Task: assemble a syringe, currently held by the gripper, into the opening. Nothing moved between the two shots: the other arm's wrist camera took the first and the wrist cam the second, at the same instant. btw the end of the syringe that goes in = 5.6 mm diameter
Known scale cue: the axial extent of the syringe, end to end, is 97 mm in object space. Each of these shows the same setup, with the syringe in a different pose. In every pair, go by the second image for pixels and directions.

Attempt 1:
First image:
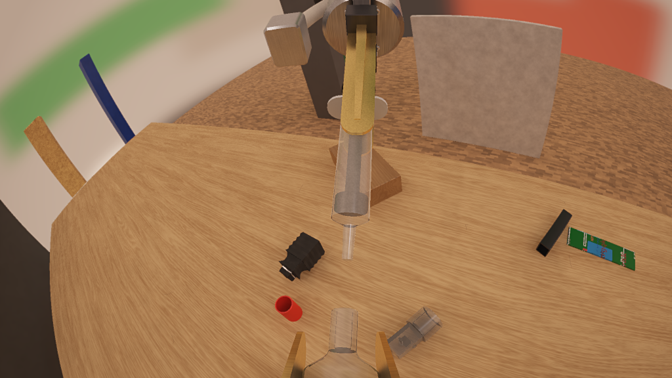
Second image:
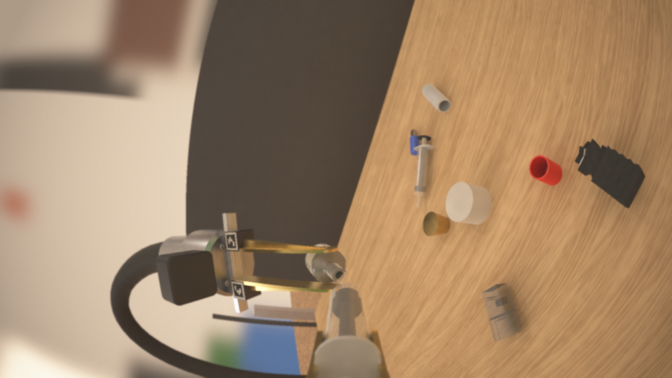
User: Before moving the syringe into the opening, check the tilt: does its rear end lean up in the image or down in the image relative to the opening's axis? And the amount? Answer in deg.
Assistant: Down, 3°
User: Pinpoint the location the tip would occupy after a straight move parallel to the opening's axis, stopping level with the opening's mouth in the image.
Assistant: (335, 276)

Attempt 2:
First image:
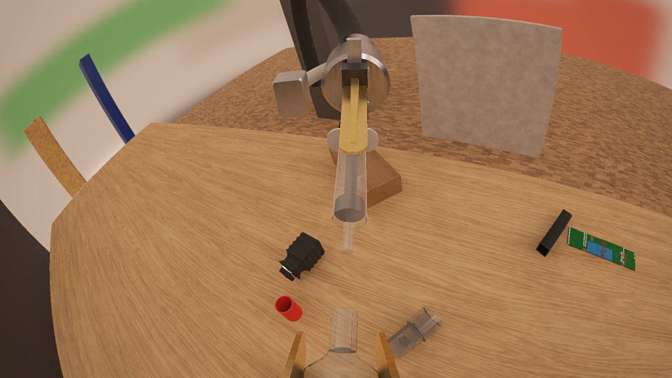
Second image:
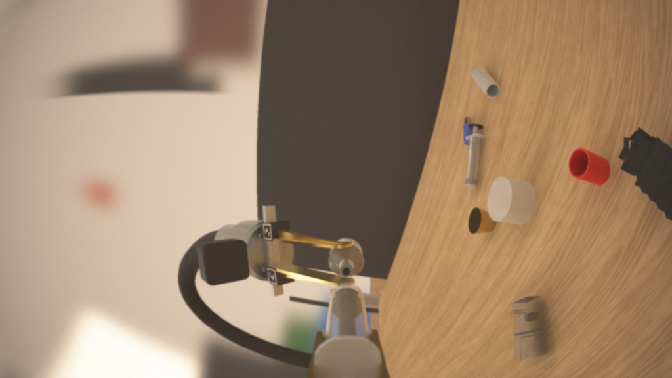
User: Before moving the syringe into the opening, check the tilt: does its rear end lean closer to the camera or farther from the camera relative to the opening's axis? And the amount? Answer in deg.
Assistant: 0°
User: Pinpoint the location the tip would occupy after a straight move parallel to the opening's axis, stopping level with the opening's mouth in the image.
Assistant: (346, 271)

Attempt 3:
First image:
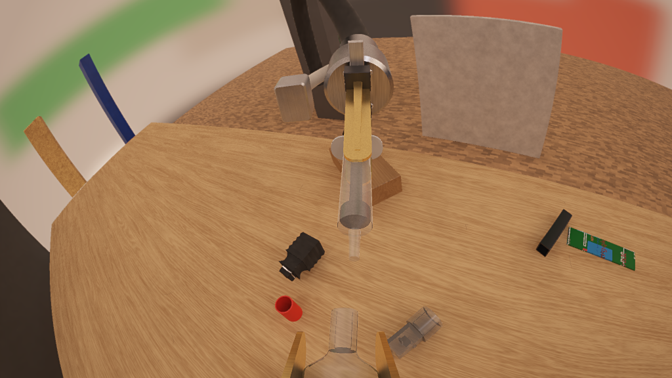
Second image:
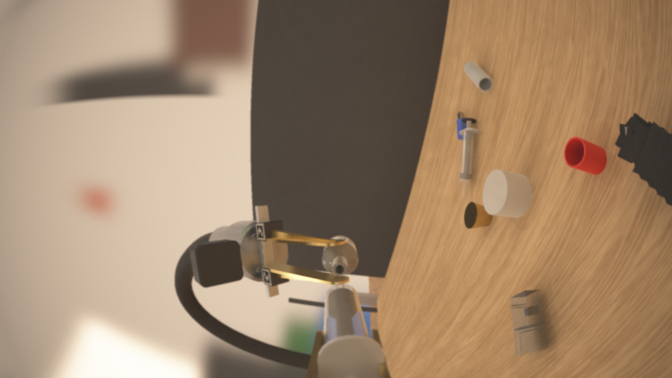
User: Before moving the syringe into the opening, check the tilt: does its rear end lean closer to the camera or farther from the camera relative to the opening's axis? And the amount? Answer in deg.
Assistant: 0°
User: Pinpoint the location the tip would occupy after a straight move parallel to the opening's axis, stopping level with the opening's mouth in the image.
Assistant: (340, 273)

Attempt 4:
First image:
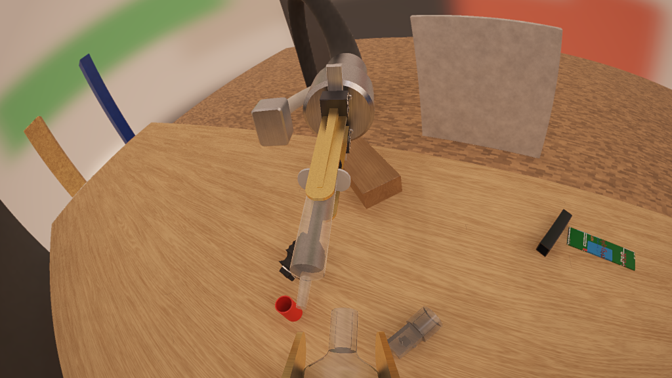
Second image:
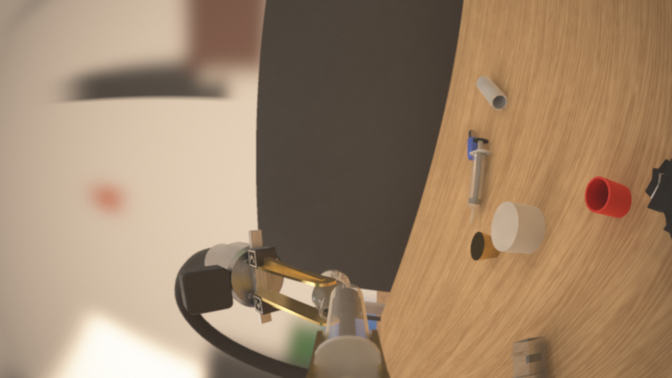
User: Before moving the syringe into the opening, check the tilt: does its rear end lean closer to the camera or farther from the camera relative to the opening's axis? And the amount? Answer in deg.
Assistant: Farther, 1°
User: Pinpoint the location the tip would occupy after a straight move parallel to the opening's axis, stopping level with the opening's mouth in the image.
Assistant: (346, 283)

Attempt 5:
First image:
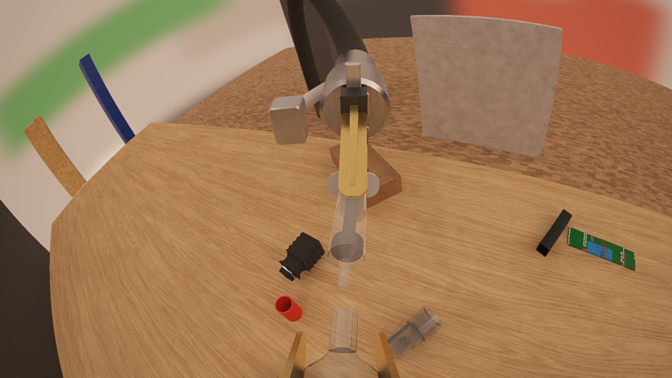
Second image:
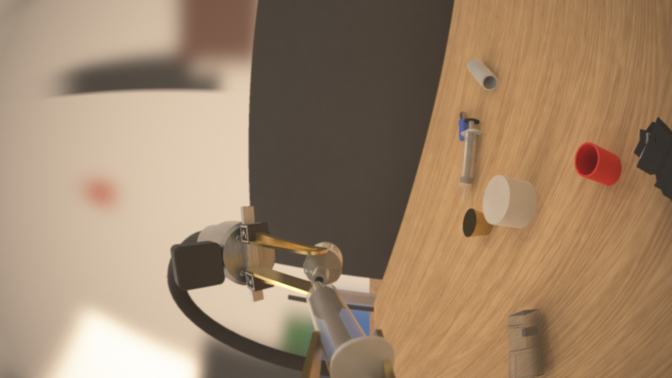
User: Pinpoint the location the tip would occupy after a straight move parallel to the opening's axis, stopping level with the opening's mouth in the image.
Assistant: (319, 279)
